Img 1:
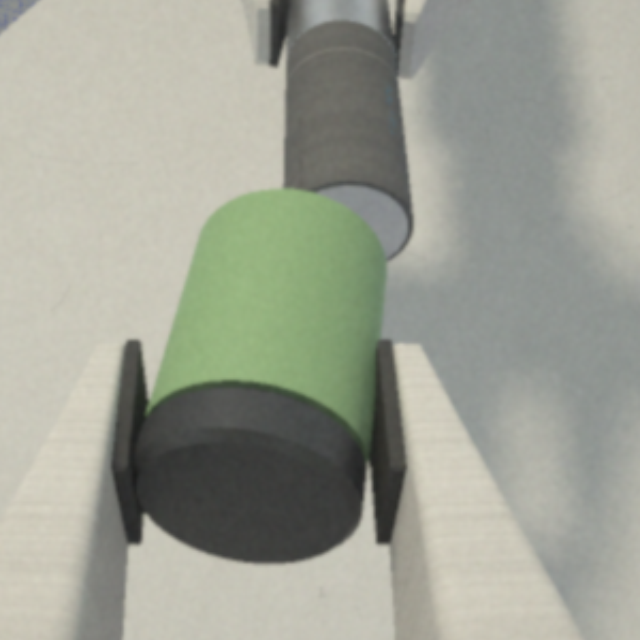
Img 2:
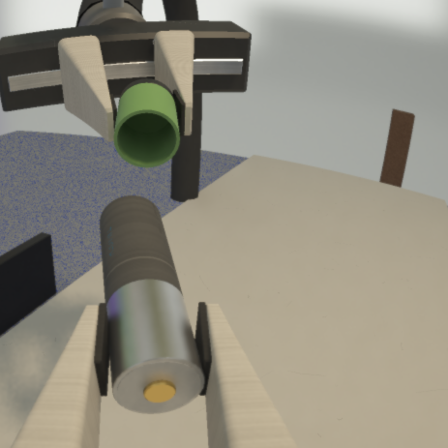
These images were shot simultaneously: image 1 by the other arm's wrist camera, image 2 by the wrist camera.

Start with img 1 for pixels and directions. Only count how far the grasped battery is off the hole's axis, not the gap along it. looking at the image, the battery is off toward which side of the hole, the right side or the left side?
the right side

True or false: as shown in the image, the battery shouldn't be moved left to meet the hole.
False

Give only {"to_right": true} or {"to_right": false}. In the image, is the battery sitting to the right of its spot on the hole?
{"to_right": true}

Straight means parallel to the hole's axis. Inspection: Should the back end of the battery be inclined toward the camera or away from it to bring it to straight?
The back end should be inclined 4° away from the camera.

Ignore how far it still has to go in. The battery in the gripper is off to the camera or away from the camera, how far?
Away from the camera, 16.7 mm.

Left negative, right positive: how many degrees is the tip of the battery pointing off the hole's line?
7°

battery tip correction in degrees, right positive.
-7
